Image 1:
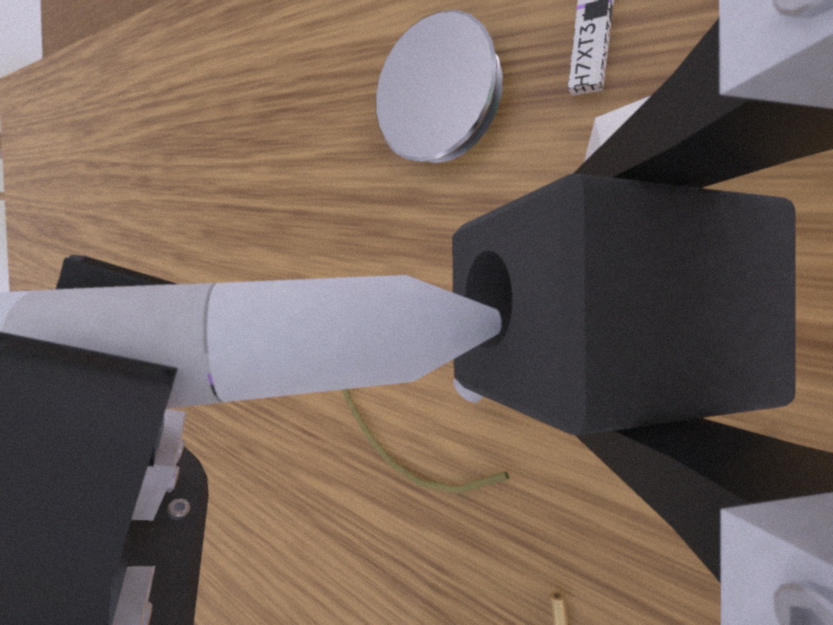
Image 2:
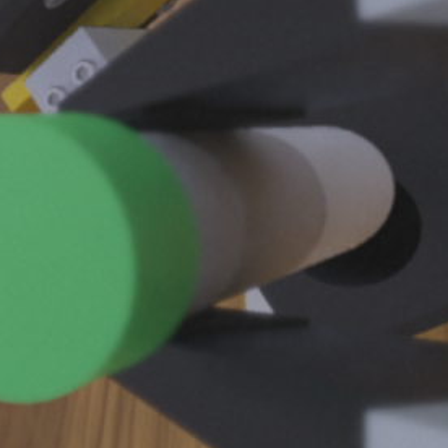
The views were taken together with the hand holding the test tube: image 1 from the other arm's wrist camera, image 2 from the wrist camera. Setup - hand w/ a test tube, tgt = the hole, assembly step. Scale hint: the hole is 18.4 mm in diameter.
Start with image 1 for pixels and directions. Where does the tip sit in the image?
(495, 321)
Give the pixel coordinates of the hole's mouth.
(485, 299)
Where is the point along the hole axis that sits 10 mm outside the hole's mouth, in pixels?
(436, 300)
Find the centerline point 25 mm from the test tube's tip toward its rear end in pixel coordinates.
(351, 332)
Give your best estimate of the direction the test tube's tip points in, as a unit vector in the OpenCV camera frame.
[0.97, -0.06, 0.24]
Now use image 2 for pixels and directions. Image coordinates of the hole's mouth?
(346, 227)
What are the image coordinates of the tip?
(348, 184)
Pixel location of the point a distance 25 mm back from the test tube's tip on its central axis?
(291, 196)
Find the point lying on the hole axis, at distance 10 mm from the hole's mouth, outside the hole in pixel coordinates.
(319, 231)
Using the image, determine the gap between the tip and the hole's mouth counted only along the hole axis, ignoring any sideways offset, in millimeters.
1.0
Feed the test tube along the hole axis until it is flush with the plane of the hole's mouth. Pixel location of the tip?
(350, 184)
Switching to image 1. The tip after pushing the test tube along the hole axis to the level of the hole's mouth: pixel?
(500, 321)
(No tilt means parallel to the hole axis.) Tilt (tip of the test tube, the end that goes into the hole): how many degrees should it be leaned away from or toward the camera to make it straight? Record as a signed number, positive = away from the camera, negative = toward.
5°
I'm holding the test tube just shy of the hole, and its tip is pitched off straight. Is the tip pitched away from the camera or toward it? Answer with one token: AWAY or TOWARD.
TOWARD
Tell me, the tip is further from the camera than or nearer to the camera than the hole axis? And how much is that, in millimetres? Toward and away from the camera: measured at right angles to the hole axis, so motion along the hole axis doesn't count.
5.2 mm nearer
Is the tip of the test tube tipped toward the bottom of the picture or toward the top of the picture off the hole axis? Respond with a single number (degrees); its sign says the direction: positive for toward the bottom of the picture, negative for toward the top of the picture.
-3
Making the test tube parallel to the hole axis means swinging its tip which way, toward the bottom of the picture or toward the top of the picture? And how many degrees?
3 degrees down
